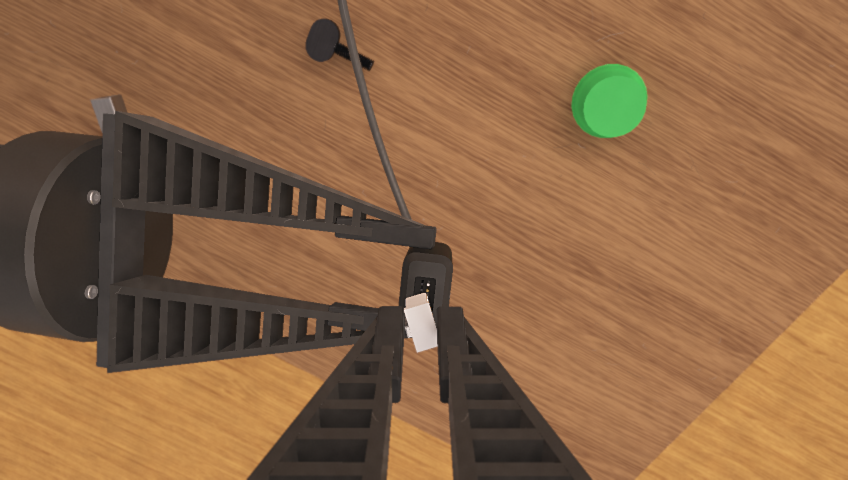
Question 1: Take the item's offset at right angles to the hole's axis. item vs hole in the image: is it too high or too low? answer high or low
low

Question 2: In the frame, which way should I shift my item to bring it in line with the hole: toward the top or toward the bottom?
top

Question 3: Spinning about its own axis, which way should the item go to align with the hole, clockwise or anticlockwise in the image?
It should go clockwise.

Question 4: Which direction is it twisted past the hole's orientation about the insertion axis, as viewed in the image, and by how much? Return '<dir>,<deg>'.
counterclockwise,23

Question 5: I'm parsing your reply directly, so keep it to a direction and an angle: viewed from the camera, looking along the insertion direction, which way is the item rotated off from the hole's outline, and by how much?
counterclockwise 23°

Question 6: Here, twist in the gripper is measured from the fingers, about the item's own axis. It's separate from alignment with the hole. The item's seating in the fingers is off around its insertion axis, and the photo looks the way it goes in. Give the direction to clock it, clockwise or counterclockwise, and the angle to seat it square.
clockwise, 17°

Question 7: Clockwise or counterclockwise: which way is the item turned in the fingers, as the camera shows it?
counterclockwise

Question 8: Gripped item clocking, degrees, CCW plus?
+17°

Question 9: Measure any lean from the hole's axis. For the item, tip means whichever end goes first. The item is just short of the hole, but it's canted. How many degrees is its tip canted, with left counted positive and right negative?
+5°

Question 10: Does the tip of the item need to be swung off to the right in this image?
Yes.

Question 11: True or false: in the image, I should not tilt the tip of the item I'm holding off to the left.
True
